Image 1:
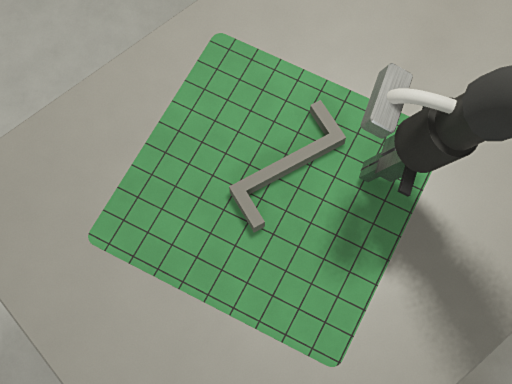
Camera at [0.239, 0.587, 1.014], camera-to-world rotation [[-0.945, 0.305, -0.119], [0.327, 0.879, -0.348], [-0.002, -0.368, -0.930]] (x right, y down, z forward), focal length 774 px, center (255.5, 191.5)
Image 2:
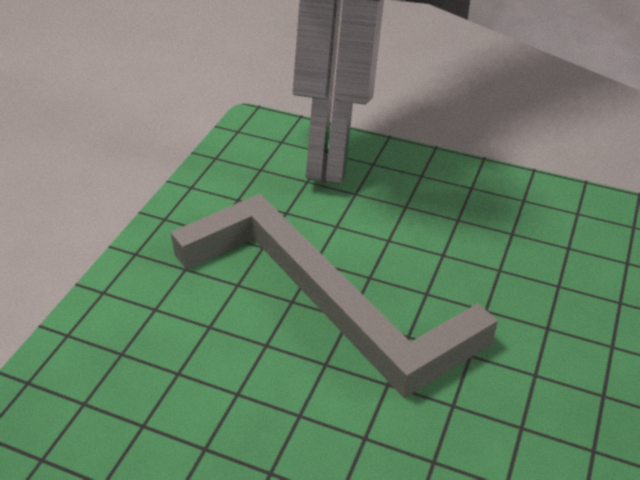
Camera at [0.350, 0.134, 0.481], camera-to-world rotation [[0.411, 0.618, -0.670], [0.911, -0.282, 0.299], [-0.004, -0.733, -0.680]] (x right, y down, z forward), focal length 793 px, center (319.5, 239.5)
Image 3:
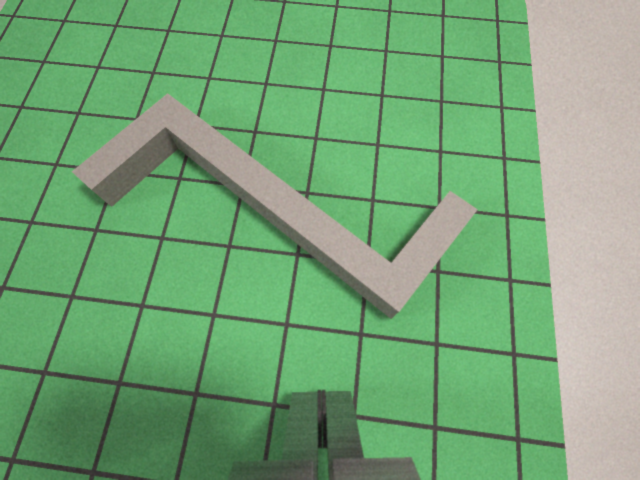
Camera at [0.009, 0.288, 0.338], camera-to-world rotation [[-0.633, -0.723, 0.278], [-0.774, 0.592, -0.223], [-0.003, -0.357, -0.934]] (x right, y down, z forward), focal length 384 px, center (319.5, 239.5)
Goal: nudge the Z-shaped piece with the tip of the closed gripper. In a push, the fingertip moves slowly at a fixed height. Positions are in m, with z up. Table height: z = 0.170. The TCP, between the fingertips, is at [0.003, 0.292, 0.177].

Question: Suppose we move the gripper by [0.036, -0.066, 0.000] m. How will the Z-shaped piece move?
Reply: It slides, and turns counterclockwise by about 15° (seen from above).

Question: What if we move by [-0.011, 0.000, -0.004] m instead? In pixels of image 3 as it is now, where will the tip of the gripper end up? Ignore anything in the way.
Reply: [339, 428]

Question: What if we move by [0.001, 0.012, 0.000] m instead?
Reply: [296, 425]
